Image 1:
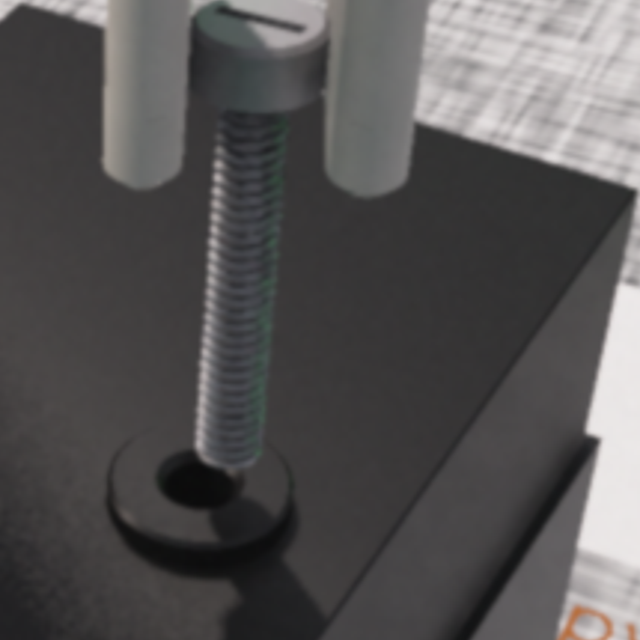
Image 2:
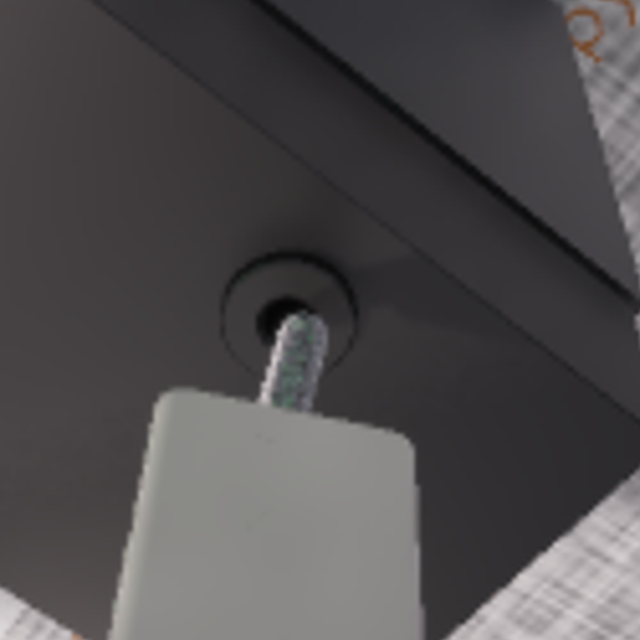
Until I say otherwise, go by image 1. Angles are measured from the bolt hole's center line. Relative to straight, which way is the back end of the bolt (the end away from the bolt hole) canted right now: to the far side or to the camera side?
Far side

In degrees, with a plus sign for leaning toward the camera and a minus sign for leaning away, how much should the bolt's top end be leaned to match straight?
+6°

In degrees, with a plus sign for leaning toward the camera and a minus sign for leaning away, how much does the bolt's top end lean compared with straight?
-6°

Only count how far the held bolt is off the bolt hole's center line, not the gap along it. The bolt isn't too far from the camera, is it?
No, it isn't.

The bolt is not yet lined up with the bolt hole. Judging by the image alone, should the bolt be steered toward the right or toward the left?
Toward the left
